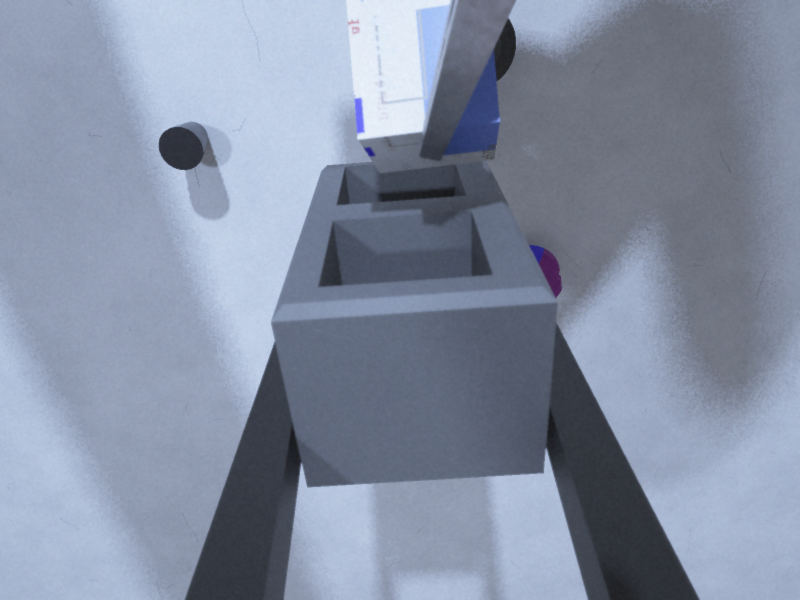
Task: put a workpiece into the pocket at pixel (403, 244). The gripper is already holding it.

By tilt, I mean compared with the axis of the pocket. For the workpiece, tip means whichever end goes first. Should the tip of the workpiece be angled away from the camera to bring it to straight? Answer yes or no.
yes

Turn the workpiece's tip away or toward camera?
away

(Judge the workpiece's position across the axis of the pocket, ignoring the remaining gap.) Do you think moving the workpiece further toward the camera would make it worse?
No

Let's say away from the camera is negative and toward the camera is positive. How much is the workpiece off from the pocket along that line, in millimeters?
-18.2 mm

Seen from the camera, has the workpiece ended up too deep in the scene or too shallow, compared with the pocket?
Too deep

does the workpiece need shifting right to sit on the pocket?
no

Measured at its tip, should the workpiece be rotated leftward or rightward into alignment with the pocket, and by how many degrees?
Leftward, 1.6°
